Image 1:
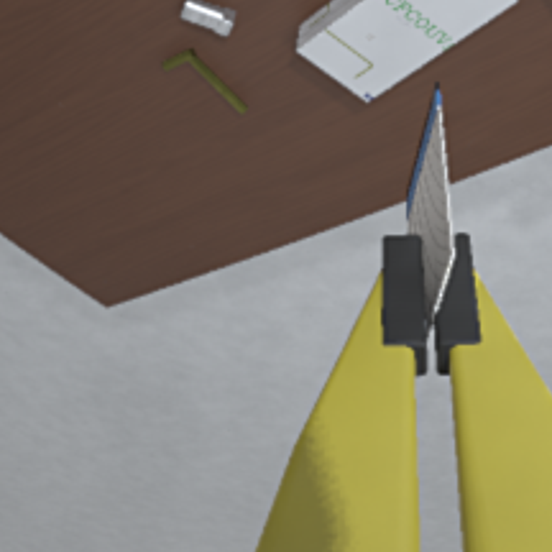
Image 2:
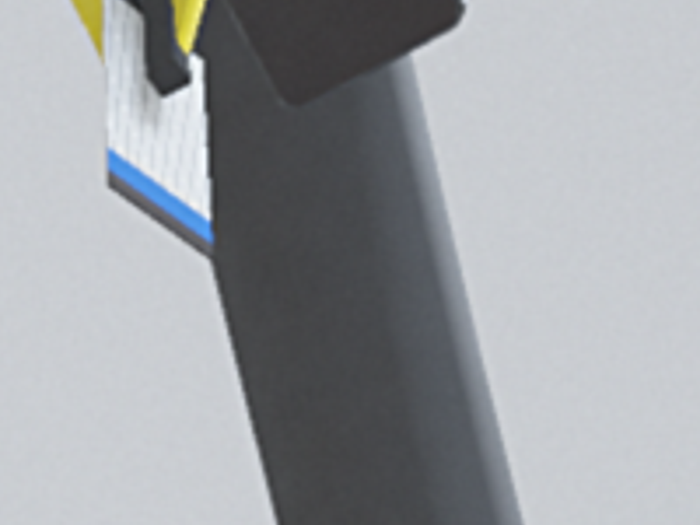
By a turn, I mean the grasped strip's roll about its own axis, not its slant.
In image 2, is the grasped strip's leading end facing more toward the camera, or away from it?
Toward

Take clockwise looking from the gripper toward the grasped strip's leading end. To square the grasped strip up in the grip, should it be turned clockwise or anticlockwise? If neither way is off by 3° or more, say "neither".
Anticlockwise
